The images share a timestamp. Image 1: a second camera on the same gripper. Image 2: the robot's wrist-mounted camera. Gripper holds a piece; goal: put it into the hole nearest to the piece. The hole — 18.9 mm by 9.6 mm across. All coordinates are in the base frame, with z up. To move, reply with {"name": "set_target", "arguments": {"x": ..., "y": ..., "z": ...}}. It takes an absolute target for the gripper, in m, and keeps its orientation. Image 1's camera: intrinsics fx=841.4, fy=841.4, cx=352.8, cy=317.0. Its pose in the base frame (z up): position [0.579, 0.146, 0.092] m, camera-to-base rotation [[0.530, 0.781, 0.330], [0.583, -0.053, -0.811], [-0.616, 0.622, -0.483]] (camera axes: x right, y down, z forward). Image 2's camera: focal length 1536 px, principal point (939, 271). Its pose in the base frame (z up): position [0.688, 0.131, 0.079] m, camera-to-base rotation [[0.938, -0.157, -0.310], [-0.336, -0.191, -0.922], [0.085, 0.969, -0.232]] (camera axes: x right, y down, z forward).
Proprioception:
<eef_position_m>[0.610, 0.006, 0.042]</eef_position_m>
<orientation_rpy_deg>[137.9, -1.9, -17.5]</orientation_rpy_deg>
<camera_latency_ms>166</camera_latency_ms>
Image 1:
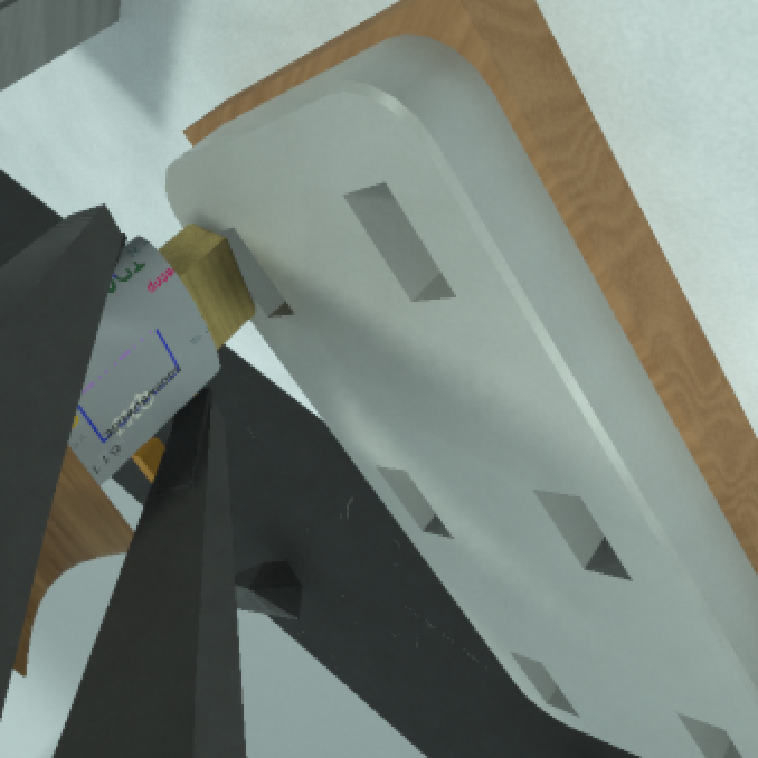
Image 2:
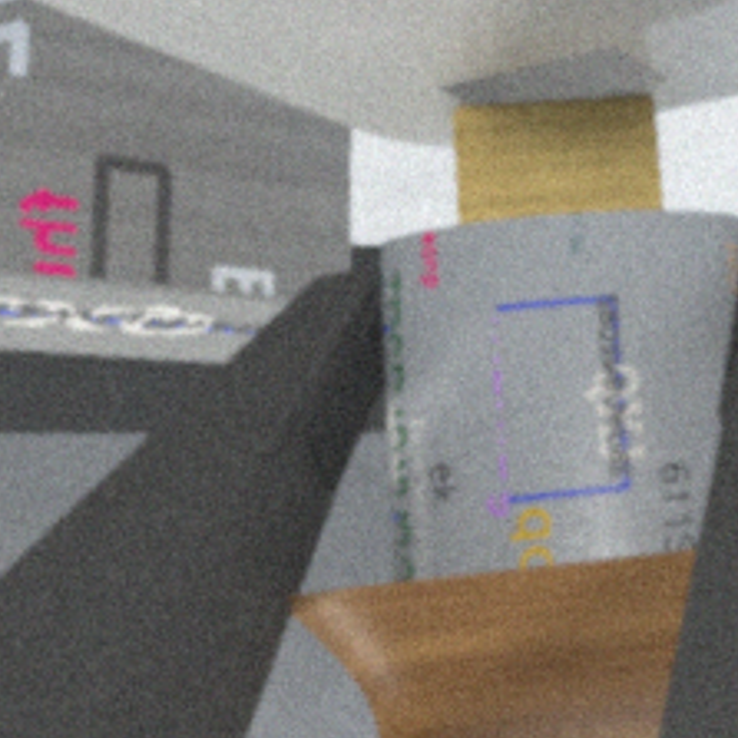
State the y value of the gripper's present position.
0.006

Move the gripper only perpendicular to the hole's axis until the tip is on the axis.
{"name": "set_target", "arguments": {"x": 0.613, "y": 0.011, "z": 0.042}}

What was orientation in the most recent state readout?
[137.9, -1.9, -17.5]
